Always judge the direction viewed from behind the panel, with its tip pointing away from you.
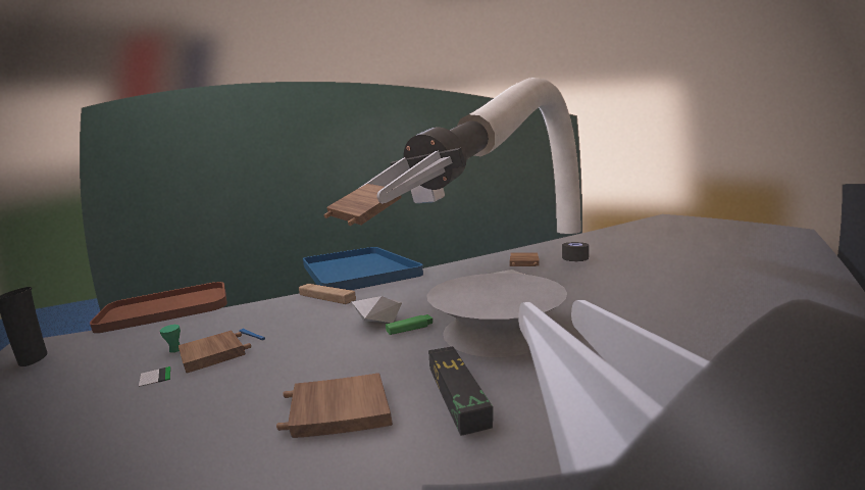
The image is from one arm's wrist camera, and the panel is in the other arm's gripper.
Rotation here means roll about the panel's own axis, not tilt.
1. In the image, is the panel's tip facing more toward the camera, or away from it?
toward
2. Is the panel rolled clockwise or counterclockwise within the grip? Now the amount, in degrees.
15° counterclockwise
